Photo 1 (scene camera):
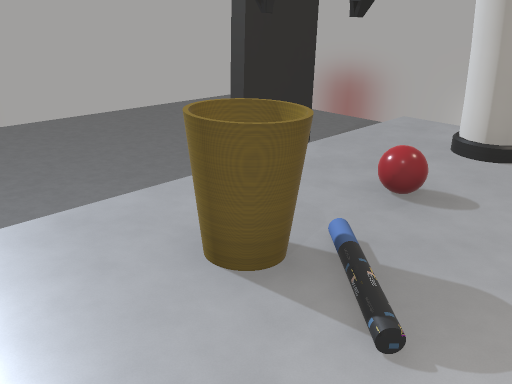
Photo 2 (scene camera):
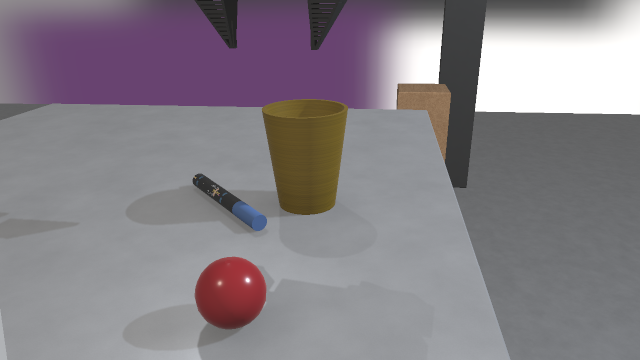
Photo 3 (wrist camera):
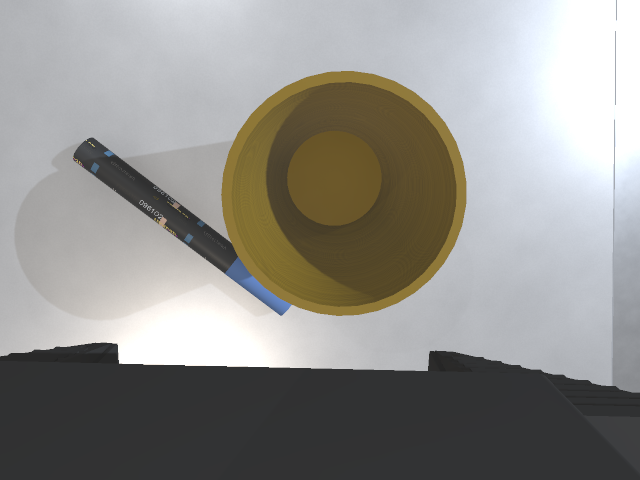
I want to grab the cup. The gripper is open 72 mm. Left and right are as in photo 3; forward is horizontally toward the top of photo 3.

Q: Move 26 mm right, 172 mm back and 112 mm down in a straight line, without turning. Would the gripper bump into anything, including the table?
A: No
